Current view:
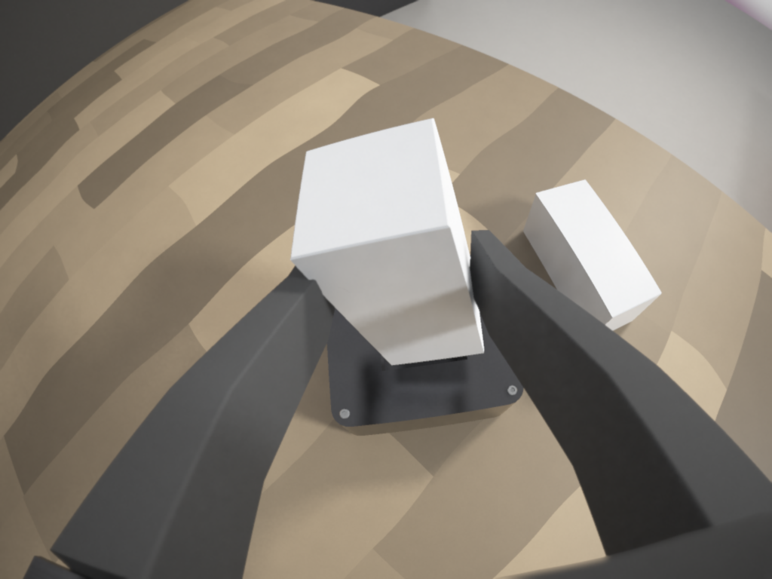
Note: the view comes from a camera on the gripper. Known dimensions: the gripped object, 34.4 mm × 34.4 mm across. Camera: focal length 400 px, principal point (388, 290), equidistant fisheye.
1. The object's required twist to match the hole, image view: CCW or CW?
CCW
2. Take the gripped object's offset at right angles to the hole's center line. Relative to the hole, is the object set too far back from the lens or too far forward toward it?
Too far forward toward the lens, 4 mm.
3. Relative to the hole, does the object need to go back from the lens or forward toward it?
Back from the lens, 4 mm.
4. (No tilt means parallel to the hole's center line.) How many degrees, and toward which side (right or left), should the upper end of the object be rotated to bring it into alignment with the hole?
13° to the right
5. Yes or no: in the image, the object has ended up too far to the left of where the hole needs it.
No
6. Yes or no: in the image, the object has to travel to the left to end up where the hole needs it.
Yes
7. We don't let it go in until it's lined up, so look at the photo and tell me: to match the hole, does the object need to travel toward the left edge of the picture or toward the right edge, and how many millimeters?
Toward the left edge, 6 mm
